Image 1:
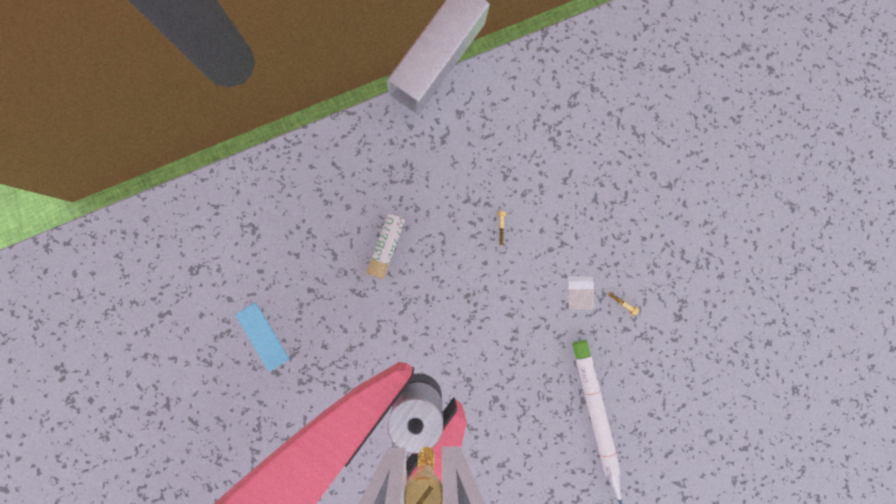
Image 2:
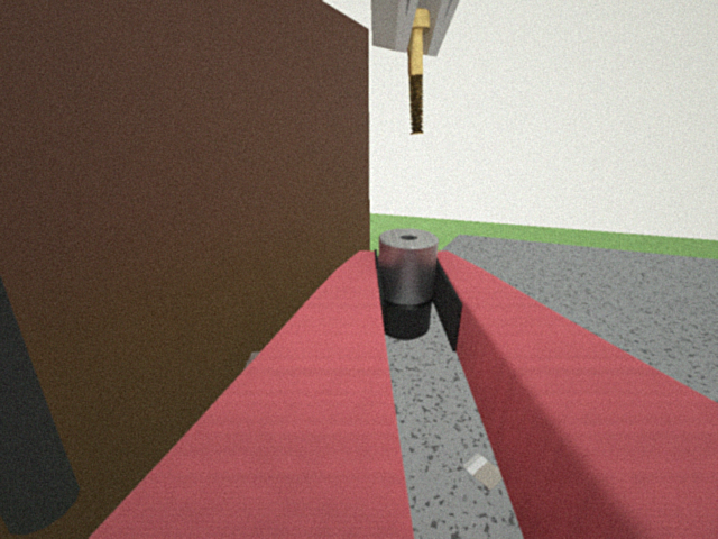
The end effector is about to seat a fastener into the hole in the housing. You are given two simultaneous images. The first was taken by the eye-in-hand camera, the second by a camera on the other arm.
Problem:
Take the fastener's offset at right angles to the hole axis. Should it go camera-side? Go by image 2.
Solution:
Yes.
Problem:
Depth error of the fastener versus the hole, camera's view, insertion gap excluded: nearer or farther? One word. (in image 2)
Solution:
farther
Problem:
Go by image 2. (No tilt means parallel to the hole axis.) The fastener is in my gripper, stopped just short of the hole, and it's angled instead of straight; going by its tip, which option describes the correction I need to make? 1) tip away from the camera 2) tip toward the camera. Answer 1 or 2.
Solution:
1
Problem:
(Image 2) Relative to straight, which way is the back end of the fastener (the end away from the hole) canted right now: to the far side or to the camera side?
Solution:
Far side
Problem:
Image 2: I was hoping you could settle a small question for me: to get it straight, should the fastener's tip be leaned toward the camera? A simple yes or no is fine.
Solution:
No
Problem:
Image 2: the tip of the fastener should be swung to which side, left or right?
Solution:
left
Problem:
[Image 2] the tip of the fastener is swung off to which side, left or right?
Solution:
right
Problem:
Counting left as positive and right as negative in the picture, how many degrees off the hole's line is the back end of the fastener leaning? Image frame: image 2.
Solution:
5°
